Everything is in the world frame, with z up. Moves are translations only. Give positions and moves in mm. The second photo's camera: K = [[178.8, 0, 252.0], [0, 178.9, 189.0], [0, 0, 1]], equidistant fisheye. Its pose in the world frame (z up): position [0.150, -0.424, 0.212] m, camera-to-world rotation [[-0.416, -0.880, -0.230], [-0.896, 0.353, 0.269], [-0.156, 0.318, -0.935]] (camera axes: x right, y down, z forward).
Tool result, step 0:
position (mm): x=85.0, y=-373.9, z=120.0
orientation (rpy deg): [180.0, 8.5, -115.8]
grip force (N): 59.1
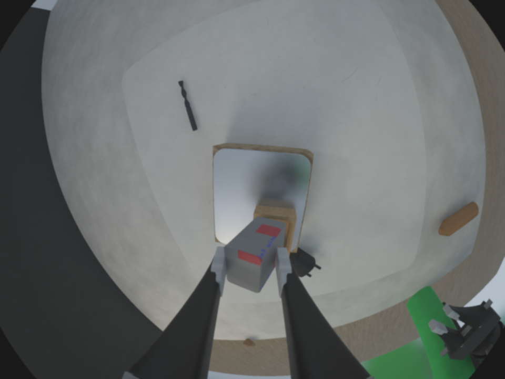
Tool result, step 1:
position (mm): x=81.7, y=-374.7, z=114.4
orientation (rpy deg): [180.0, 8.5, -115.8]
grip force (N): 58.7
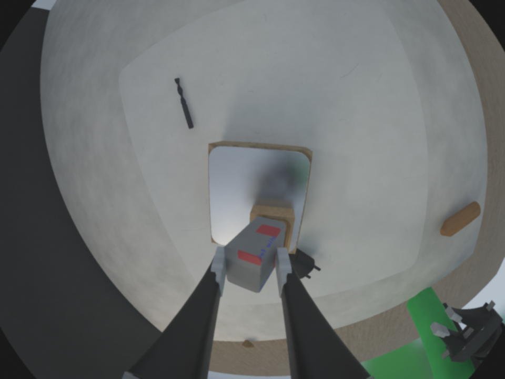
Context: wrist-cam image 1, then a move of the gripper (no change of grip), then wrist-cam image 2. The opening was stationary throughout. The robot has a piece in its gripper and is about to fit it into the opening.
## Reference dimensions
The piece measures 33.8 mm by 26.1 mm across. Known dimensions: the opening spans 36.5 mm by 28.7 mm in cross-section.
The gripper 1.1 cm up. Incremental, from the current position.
x=0.0, y=0.0, z=11.0

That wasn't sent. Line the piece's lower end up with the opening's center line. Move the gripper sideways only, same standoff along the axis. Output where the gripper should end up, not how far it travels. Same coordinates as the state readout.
x=75.9, y=-372.2, z=114.4

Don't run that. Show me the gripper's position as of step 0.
x=85.0, y=-373.9, z=120.0
